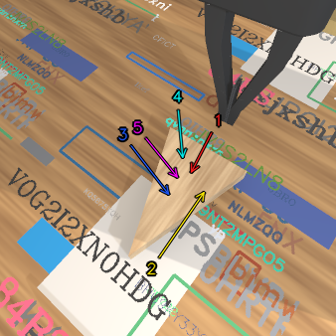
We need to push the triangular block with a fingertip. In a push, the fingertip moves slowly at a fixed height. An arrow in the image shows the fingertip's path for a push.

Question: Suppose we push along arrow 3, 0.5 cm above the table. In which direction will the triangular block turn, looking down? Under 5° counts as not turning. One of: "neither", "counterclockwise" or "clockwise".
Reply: counterclockwise
